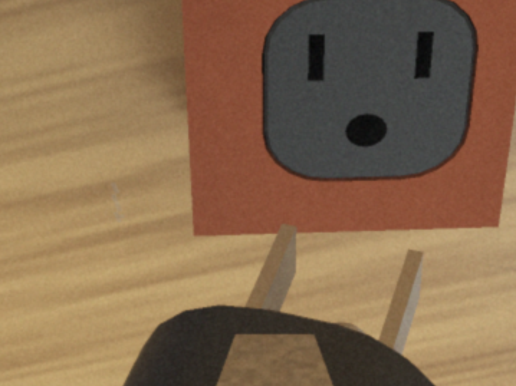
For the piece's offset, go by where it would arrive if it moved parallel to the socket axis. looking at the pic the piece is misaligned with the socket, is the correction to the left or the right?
to the right
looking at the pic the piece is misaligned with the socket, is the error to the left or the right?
to the left
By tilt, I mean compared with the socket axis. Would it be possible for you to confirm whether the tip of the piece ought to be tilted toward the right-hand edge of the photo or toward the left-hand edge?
It ought to be tilted toward the left-hand edge.
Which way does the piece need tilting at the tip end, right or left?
Left
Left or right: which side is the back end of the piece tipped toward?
Left
